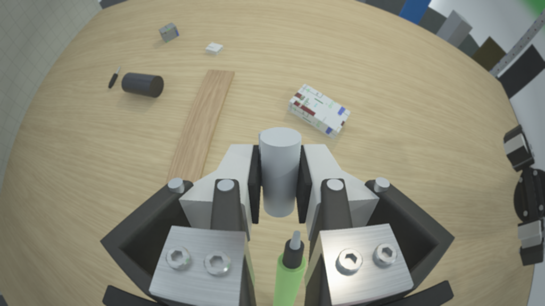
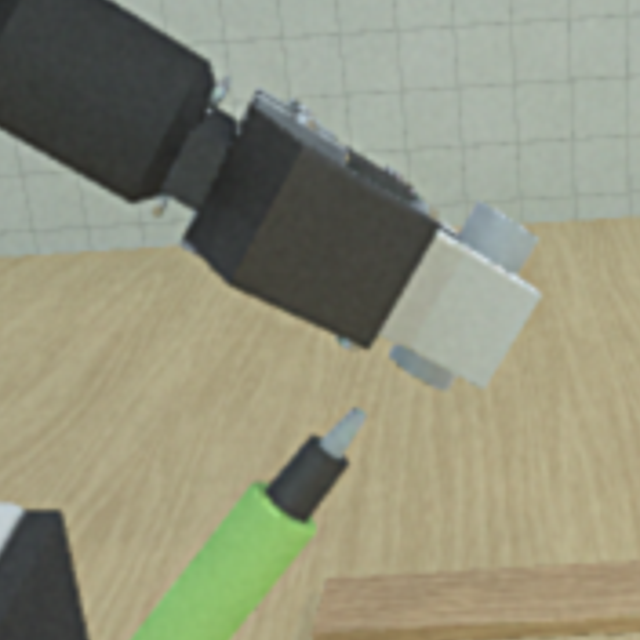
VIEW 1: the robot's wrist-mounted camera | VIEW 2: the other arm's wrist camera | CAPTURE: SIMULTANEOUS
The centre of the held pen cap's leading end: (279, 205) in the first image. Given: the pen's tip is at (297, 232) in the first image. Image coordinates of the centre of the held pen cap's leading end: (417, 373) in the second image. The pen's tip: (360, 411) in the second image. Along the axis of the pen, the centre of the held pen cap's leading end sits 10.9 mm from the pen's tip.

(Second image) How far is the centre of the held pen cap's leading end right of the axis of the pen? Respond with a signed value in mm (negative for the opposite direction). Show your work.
Leading end at (417, 373), pen at (360, 411)
Gap along the axis ≈ 10.9 mm
Pushed straight on, it lands at (382, 417)
Its miss has a component of 21.0 px right
Scale that way ≈ 5.32 px/mm
Offset = 21.0 / 5.32 = 3.9 mm
Final answer: 3.9

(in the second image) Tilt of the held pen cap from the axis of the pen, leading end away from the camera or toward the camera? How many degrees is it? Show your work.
If it were straight, the held pen cap would be seen about 82° from end-on
It's seen about 82° from end-on
Its rear end leans 82 - 82 = 0°
Final answer: 0 degrees

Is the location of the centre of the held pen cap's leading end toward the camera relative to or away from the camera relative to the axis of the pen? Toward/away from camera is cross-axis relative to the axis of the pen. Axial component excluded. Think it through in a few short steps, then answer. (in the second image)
The second image: leading end at (417, 373), pen at (360, 411)
The first image: leading end at (279, 205), pen at (297, 232)
Let g be the gap along the axis, d the offset away from the second image's camera, and s the offset to the right in the second image
s ≈ 3.9 mm
In the second image it looks 12.5 mm out along the axis: 0.98 g + 0.2 d = 12.5
In the first image it looks -9.5 mm across the axis (right is positive): -1.0 d = -9.5
Solving: g = 10.8 mm, d = 9.5 mm
Final answer: Away
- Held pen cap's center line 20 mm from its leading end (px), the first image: (280, 169)
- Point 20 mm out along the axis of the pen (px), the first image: (302, 198)
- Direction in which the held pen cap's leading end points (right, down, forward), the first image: [0.00, 0.83, 0.55]
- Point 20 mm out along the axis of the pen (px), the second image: (427, 327)
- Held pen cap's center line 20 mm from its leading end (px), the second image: (471, 282)
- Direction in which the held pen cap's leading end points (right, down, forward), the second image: [-0.52, 0.82, 0.24]
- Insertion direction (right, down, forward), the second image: [-0.63, 0.74, 0.23]
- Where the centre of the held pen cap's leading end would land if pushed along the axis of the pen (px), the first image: (277, 223)

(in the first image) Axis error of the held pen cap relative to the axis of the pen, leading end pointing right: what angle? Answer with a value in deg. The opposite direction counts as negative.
1
